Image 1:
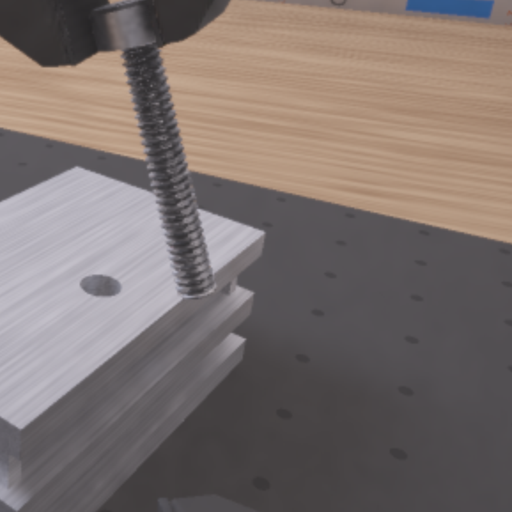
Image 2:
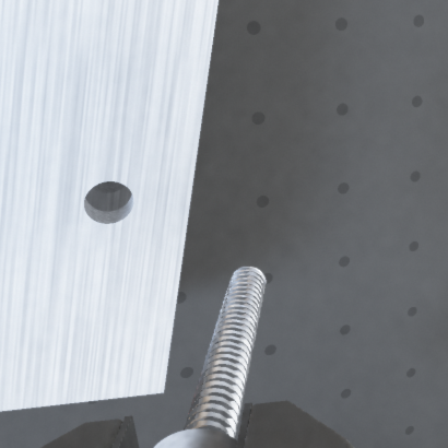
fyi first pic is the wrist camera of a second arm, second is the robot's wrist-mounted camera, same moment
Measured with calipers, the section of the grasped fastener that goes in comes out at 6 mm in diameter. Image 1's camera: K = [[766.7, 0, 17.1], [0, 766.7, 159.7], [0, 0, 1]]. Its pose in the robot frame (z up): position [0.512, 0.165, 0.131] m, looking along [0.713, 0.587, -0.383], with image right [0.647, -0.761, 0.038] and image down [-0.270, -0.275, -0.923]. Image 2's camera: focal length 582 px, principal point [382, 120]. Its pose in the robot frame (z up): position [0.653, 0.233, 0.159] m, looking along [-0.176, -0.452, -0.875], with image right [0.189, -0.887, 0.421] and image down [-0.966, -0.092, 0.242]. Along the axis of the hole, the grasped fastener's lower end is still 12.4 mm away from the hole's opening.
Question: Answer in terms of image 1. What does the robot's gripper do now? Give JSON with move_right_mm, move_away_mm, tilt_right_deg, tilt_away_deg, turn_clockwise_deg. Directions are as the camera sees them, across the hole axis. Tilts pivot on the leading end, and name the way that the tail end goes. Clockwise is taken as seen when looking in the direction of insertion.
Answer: {"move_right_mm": -15.5, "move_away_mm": 17.9, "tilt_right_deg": 19, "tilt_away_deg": -6, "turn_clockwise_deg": 0}
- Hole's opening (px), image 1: [100, 285]
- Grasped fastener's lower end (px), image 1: [197, 291]
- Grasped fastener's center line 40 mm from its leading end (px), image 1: [135, 29]
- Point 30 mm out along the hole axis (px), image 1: [115, 129]
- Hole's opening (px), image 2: [109, 202]
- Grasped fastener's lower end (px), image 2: [248, 280]
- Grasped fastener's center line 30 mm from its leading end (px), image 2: [214, 413]
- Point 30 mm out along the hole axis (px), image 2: [111, 292]
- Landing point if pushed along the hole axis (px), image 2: [234, 248]
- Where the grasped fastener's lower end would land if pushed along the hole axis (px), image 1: [186, 359]
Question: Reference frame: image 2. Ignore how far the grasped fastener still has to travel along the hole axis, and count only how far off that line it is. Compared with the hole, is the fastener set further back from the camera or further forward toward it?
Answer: Further back
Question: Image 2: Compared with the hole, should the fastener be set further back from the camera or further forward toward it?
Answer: Further forward
